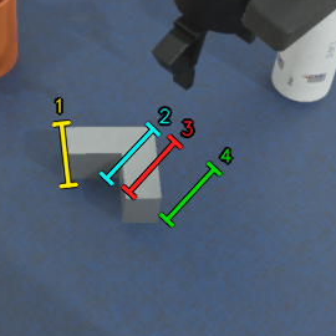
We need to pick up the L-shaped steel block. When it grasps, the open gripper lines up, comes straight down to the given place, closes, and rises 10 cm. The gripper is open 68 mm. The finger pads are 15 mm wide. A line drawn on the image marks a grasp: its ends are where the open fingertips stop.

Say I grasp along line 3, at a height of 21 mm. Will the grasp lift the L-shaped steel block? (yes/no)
no
